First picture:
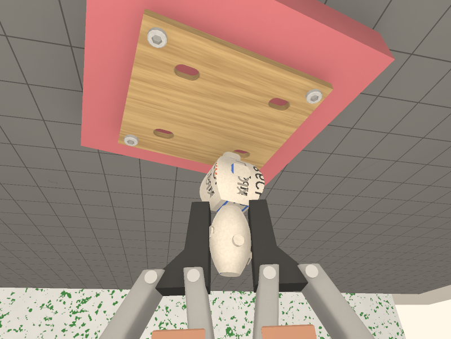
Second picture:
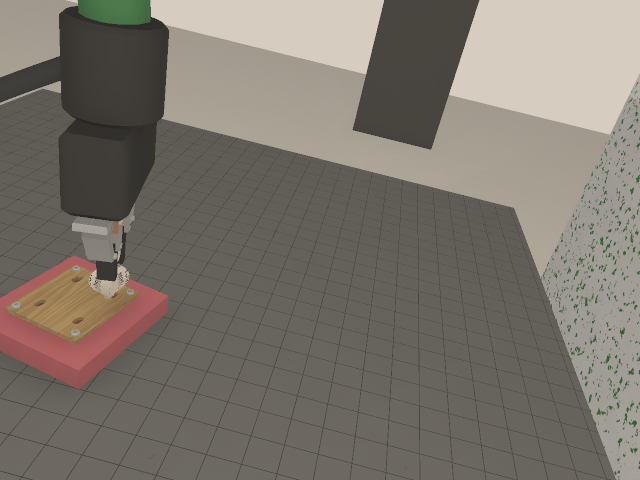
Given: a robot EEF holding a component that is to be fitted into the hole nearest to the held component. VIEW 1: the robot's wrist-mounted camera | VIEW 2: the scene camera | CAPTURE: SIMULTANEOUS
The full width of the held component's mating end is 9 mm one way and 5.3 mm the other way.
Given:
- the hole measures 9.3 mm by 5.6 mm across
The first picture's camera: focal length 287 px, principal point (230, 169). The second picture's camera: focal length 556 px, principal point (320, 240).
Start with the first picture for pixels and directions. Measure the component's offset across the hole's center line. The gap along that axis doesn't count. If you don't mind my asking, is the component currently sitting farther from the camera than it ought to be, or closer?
closer
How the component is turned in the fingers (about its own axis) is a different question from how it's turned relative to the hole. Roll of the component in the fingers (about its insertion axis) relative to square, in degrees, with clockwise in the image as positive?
25.5°
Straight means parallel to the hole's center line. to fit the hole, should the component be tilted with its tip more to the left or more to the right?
left
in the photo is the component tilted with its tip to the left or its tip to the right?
right
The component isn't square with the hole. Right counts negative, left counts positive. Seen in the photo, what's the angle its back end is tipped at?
2.6°
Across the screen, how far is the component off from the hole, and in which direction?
4.8 mm to the left
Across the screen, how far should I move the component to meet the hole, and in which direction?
4.8 mm to the right
